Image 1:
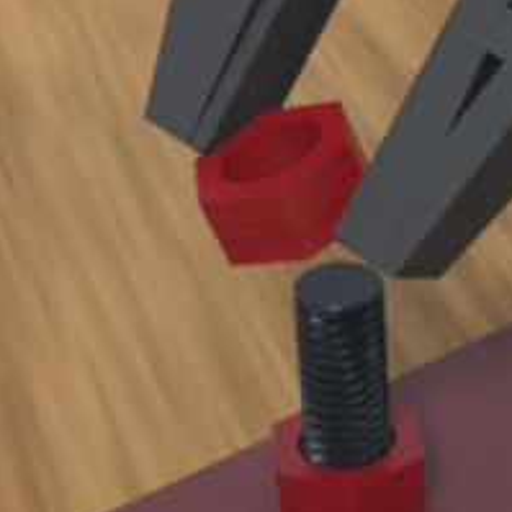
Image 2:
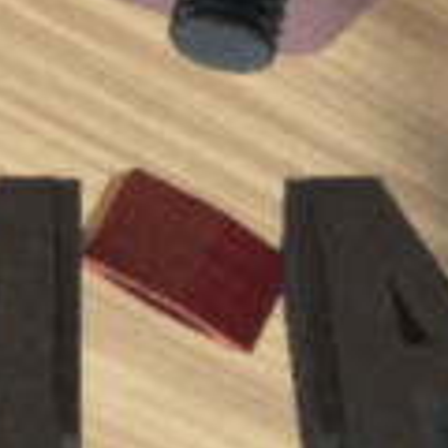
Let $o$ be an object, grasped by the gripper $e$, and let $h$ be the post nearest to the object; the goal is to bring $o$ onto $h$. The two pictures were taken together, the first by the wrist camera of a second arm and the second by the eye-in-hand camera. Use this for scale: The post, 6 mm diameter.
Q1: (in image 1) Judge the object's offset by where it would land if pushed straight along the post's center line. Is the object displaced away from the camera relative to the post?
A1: No
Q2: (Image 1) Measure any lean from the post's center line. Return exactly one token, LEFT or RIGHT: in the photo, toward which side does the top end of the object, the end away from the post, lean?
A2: LEFT
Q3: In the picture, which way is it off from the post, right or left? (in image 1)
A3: left
